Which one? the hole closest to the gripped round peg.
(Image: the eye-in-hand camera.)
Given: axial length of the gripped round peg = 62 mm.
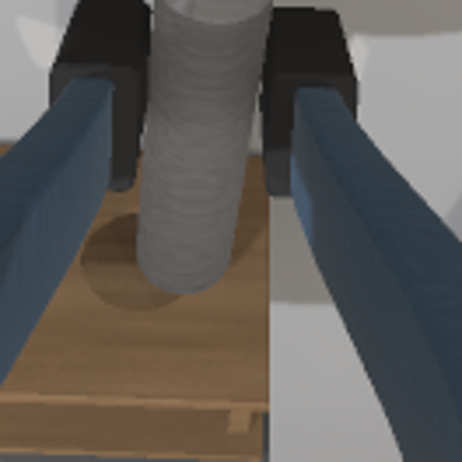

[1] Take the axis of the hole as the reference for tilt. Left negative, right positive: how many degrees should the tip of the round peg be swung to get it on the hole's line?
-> 2°
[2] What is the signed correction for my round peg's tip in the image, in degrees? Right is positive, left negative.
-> 2°
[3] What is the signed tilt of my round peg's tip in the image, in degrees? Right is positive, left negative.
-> -2°
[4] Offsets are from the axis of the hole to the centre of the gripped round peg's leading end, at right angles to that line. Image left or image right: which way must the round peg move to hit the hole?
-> Image left
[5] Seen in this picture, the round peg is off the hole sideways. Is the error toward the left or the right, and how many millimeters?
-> Toward the right, 6.2 mm
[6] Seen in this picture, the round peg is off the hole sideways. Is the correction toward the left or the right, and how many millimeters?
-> Toward the left, 6.2 mm
